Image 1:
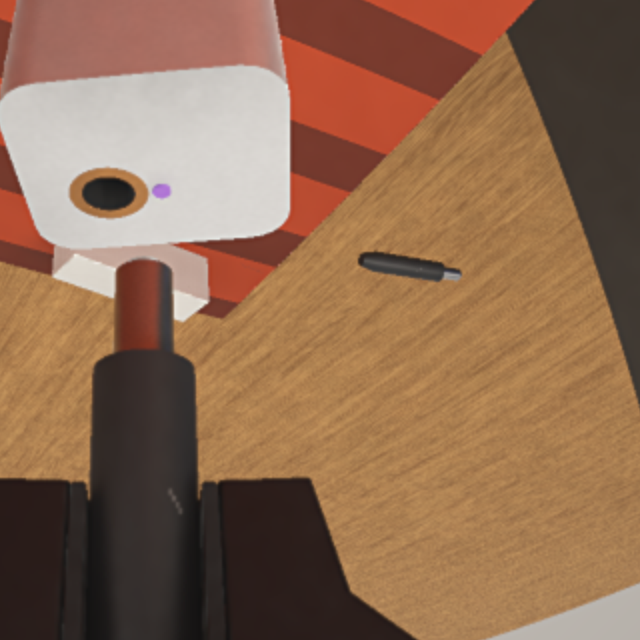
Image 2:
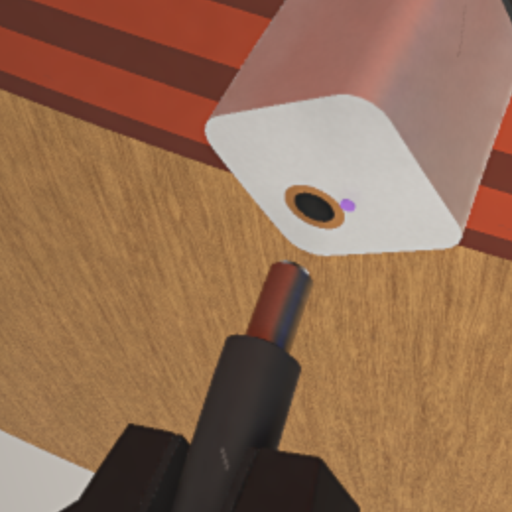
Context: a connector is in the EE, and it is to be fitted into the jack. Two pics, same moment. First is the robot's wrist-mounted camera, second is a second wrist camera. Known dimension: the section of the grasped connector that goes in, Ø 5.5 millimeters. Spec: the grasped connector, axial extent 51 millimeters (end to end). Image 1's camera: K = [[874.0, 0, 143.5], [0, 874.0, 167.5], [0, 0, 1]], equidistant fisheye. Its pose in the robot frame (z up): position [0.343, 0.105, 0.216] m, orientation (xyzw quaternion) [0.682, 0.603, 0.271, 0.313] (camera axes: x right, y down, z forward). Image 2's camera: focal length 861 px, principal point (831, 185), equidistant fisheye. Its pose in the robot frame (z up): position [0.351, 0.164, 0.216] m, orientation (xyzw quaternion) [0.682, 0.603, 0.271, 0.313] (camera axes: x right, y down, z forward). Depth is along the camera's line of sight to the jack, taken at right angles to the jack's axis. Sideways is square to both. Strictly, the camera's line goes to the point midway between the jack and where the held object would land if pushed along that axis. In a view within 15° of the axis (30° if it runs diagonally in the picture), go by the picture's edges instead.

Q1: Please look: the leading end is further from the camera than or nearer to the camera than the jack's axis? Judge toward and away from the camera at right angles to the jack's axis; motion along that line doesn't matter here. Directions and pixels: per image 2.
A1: Nearer
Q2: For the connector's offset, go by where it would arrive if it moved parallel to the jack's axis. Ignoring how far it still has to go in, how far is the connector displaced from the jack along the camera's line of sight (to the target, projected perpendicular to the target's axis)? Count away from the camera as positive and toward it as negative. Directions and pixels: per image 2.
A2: -4.9 mm
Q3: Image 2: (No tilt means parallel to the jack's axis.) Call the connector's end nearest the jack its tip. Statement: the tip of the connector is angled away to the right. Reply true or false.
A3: false
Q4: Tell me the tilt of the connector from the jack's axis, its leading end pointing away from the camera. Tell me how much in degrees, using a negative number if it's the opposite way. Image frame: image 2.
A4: -1
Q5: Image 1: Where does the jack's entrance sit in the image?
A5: (108, 193)
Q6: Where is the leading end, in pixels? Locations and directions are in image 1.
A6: (144, 267)
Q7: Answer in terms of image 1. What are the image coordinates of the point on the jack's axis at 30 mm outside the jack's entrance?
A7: (98, 459)
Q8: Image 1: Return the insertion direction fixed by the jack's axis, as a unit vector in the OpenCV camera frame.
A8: [0.01, -0.75, 0.66]
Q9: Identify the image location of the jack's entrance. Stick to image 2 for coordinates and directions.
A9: (314, 207)
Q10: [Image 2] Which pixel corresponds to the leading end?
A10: (293, 270)
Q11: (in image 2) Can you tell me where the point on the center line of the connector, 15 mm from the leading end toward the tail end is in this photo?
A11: (252, 389)
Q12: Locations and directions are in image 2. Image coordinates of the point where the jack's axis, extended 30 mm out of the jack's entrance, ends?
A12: (228, 424)
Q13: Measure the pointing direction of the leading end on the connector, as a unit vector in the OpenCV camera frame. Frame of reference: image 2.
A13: [0.00, -0.78, 0.63]
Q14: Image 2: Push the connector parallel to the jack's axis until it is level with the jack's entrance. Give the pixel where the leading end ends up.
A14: (328, 190)
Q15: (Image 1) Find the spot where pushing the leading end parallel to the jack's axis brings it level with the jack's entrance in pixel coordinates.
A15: (144, 174)
